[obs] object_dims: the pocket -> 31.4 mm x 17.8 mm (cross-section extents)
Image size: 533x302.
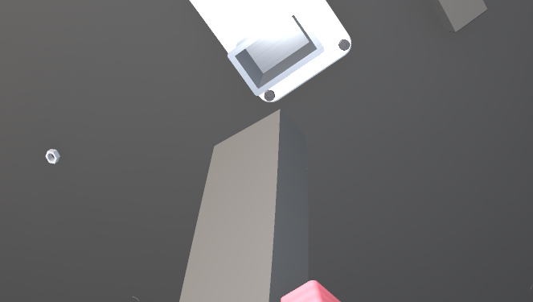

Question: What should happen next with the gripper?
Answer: Tilt the gripped block's tail end 24 degrees toward the top of the picture, pivoting on its leading end. Roll it 2 degrees clockwise, as seen from its tail end. Move the gripped block 4.1 mm right and 24.4 mm toward the top of the picture. Then guide it straight in.
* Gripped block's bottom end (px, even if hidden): (259, 139)
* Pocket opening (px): (275, 52)
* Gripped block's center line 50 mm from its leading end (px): (243, 284)
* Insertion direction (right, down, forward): [0.12, -0.25, 0.96]
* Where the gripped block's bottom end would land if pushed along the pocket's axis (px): (265, 106)
